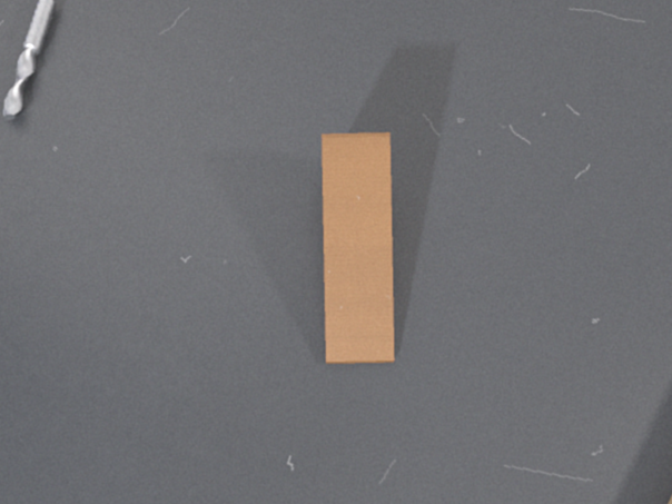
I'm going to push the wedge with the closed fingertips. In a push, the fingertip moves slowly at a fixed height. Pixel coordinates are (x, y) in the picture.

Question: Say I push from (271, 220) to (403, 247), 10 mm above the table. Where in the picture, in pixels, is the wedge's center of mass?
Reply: (356, 227)

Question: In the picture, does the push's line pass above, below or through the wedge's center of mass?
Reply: Below it

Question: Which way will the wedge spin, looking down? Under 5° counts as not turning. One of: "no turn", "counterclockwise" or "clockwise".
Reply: counterclockwise
